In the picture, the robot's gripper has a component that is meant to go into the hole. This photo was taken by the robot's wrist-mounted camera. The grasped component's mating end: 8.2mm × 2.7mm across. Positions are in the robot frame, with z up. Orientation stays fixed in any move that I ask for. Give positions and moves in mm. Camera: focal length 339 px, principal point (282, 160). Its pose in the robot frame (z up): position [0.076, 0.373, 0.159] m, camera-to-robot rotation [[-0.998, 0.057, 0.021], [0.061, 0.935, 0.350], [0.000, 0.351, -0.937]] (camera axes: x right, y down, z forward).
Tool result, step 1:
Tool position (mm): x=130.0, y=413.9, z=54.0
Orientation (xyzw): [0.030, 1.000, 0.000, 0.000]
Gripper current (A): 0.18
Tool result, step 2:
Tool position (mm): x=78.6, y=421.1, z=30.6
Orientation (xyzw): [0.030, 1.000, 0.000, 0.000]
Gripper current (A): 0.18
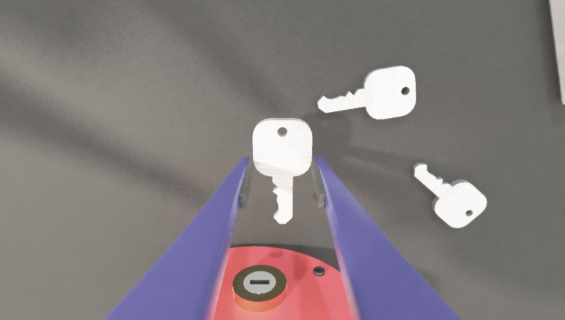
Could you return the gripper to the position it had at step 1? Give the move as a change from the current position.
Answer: x=51.4, y=-7.2, z=23.4

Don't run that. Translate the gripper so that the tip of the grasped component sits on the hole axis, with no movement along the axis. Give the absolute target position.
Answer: x=88.6, y=420.5, z=35.6

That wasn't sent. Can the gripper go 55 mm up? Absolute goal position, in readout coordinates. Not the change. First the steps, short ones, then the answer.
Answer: Now at x=78.6, y=421.1, z=30.6
Move by x=0.0, y=0.0, z=55.0
x: 78.6 + 0.0 = 78.6
y: 421.1 + 0.0 = 421.1
z: 30.6 + 55.0 = 85.6
Answer: x=78.6, y=421.1, z=85.6

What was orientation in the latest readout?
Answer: [0.030, 1.000, 0.000, 0.000]
